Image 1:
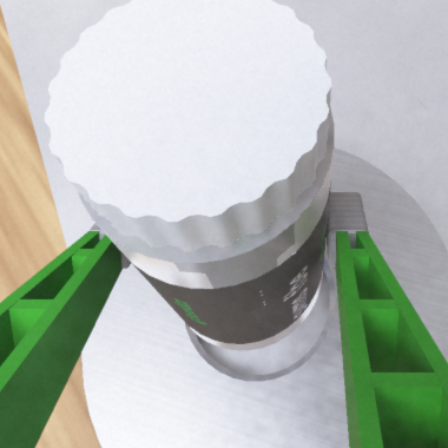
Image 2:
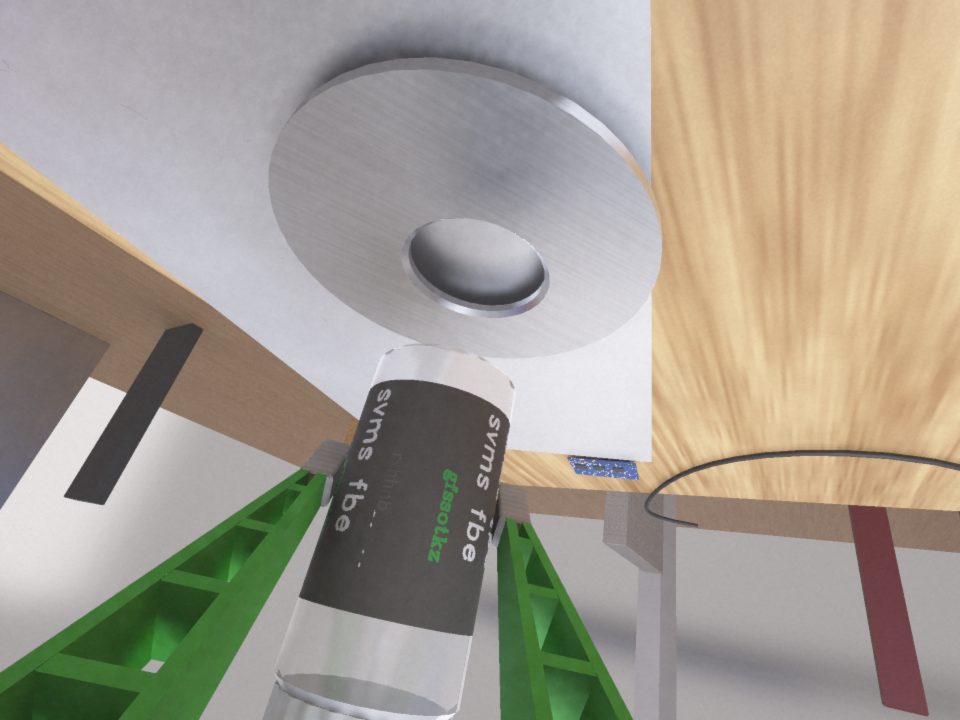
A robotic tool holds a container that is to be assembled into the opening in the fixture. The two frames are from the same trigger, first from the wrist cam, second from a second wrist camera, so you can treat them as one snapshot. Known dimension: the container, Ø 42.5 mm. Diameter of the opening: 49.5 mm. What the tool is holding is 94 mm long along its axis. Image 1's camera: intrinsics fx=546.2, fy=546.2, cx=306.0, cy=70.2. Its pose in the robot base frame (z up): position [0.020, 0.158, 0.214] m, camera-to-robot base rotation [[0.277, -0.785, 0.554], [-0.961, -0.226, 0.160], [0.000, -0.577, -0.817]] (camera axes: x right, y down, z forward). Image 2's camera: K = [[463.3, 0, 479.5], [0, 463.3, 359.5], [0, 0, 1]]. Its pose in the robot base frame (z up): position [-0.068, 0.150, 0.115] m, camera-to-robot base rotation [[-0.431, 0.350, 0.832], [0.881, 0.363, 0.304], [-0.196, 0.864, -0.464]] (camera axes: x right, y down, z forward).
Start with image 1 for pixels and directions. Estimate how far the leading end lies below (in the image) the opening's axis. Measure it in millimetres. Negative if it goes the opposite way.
3
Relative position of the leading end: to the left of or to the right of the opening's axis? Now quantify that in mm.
0 mm
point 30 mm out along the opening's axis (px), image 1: [252, 270]
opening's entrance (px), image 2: [474, 274]
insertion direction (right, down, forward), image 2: [0.20, -0.86, 0.46]
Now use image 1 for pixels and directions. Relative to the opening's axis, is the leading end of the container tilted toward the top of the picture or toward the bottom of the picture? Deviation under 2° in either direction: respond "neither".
neither
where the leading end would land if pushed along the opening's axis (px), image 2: [476, 269]
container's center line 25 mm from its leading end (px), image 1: [239, 240]
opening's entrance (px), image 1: [259, 294]
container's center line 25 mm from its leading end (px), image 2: [428, 454]
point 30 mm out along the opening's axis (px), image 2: [456, 346]
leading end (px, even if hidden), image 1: [248, 268]
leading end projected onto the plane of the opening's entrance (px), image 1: [258, 303]
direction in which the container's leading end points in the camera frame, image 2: [0.20, -0.86, 0.46]
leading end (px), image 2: [448, 376]
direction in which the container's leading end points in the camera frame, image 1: [0.00, 0.58, 0.82]
